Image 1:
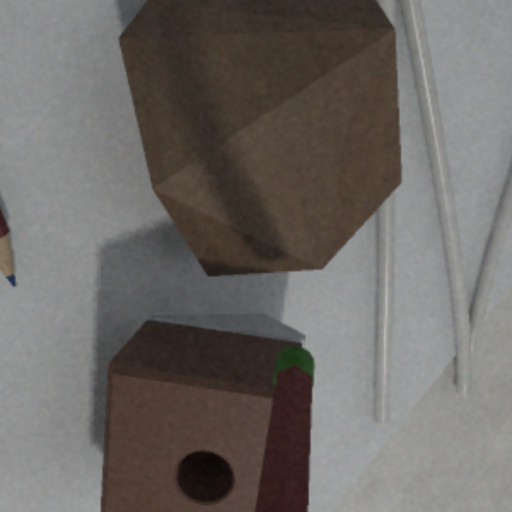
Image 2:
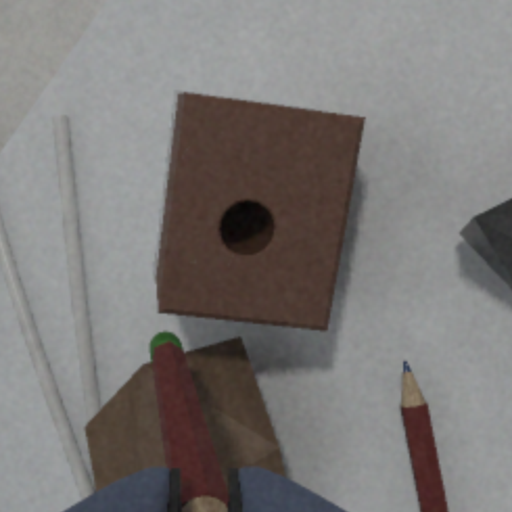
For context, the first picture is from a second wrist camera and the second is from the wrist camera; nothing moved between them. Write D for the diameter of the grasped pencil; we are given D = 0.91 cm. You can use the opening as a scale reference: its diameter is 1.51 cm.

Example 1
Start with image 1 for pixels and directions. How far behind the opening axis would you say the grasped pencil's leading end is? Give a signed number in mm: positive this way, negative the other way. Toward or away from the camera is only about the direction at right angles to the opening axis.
-36
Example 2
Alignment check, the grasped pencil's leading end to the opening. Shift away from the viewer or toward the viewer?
Away
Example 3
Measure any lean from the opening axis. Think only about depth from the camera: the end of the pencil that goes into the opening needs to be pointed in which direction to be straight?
Away from the camera
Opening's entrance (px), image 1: x=204, y=478
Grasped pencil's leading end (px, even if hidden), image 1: x=295, y=362
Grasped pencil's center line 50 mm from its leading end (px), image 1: x=284, y=473
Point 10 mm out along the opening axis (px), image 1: x=198, y=497
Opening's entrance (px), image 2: x=247, y=228
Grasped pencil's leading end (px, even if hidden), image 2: x=165, y=346
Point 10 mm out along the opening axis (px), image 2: x=252, y=234
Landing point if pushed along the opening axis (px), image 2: x=165, y=345
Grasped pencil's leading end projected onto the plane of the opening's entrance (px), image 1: x=295, y=360
